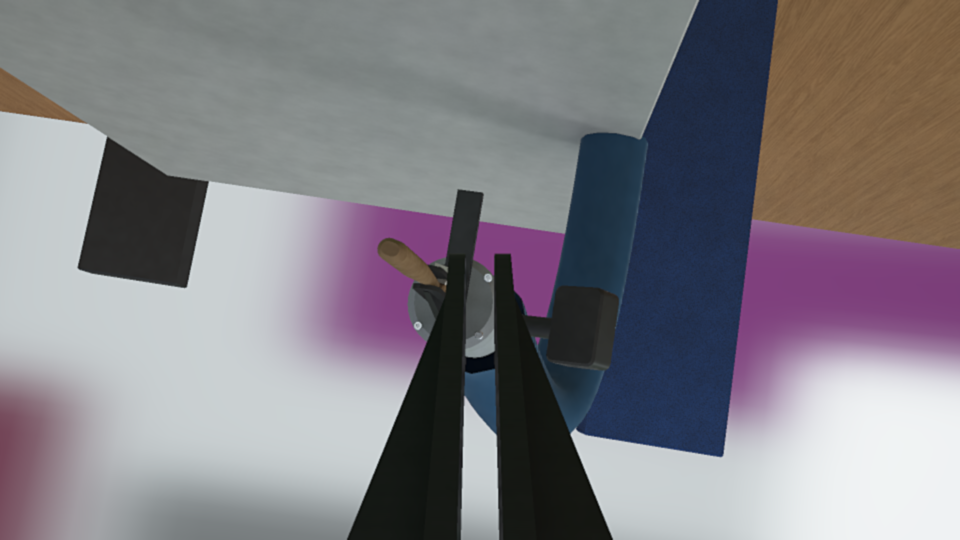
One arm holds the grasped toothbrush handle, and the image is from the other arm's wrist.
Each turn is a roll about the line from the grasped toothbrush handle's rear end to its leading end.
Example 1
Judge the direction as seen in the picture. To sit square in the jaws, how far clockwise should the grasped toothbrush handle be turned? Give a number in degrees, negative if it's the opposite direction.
-13.4
